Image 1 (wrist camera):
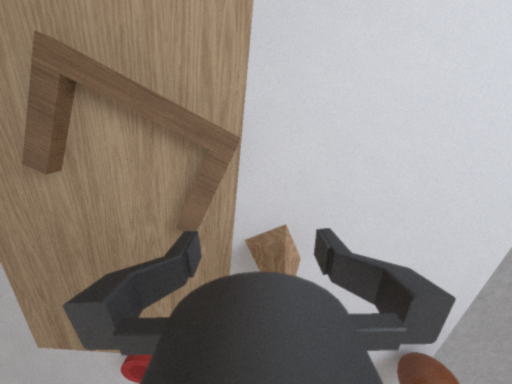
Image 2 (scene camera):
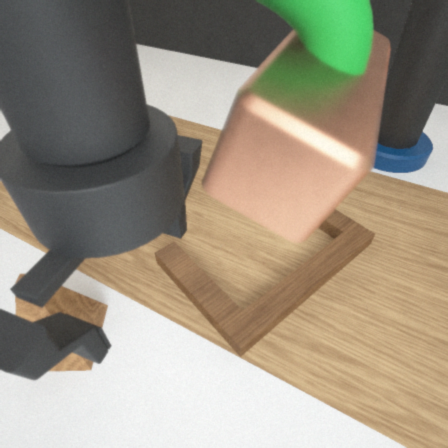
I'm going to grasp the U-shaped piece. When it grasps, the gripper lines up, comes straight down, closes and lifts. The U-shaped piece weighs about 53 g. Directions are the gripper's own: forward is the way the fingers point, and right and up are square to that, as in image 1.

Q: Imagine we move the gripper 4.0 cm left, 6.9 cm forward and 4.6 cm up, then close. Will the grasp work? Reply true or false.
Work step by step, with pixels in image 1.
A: Open fingertips: (170, 153) and (249, 152)
Their height above the table: 0.8 cm
Way in: clear.
The fingers overlap it by 0.6 cm from their tips.
Width at the pads: 3.1 cm
Once gripped, the pads press on it about 25° from head-on.
Weight: about 53 g
Center of mass: (138, 134), 7.0 cm horizontally from the middle of where it's gripped
The pads can hold that.
Answer: true
